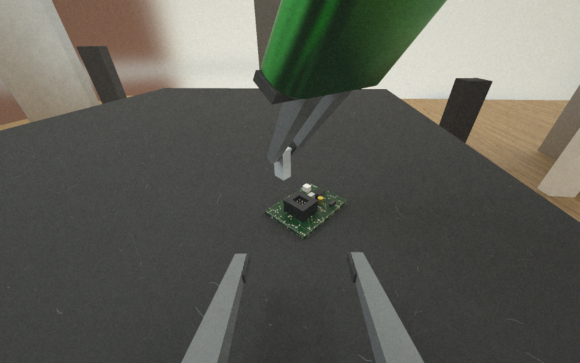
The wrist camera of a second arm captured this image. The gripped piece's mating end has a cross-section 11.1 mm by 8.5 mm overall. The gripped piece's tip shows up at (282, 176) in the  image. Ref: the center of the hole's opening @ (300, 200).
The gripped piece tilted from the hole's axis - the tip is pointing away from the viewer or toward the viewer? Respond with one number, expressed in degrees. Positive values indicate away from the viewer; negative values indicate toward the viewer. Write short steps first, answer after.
Tip at (282, 176)
10 mm back along its center line: (282, 166)
If it were straight, that would be at (282, 165)
The difference has a component of 0.3 px toward the viewer
At about 0.57 px/mm, that's 0.3 / 0.57 = 0.5 mm
Its back end leans asin(0.5 / 10) = 3° that way, so its tip points away from the viewer
Final answer: 3

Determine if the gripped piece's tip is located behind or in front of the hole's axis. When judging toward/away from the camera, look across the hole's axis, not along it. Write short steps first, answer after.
Tip at (282, 176), hole at (300, 200)
Gap along the axis ≈ 15.3 mm
Pushed straight in, it lands at (283, 191)
Its miss has a component of 9.5 px away from the viewer
Scale that way ≈ 0.68 px/mm
Offset = 9.5 / 0.68 = 14.0 mm
Final answer: Behind
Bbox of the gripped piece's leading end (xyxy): [274, 171, 290, 180]
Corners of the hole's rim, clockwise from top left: (292, 199), (299, 195), (309, 200), (302, 205)
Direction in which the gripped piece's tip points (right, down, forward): [0.02, 0.81, 0.58]
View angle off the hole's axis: 53°
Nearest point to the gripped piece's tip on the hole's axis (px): (300, 184)
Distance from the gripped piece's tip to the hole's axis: 20.3 mm
